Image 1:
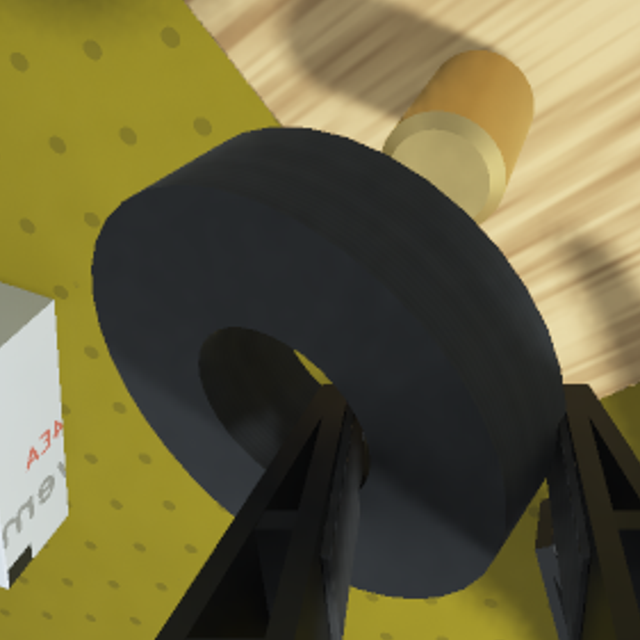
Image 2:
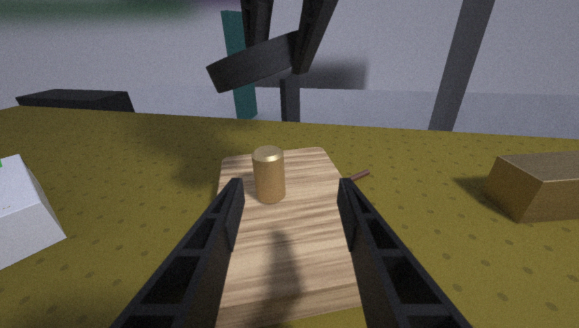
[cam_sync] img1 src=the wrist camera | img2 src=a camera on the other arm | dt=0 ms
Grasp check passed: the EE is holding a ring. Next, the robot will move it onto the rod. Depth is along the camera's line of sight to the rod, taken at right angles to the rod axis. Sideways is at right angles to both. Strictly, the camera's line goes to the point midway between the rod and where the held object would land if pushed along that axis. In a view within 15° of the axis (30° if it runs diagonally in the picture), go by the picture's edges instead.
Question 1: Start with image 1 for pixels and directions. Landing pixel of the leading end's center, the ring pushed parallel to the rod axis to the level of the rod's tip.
[446, 177]
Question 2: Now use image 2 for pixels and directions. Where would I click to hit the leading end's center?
[262, 75]
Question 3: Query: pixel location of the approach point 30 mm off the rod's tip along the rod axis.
[262, 100]
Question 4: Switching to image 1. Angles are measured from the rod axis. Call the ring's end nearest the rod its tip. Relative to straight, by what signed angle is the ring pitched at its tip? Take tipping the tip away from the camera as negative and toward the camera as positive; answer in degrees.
+11.9°
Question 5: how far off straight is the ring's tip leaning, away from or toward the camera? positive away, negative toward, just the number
-11.9°
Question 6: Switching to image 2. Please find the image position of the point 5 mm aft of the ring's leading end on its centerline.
[258, 64]
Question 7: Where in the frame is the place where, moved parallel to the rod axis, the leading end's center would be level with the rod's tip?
[269, 150]
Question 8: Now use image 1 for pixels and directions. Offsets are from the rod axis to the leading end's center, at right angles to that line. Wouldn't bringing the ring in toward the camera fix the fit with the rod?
No
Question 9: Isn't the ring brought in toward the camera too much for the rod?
Yes
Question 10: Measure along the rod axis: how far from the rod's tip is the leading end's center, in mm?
43 mm
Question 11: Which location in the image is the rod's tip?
[439, 179]
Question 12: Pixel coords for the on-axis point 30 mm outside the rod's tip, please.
[380, 285]
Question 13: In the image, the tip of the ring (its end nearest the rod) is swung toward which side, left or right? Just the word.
right
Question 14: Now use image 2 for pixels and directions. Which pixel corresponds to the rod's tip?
[267, 150]
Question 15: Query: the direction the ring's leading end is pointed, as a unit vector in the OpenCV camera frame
[0.34, 0.85, 0.41]
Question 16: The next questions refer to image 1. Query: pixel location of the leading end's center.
[356, 343]
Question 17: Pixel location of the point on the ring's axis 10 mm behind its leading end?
[297, 401]
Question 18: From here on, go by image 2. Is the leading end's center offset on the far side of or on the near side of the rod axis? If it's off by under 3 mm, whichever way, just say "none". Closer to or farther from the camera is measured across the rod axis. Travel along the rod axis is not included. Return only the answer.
none
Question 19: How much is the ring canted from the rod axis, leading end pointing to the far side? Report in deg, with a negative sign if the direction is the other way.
-6.3
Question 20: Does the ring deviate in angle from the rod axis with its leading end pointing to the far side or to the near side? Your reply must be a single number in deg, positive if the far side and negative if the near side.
-6.3
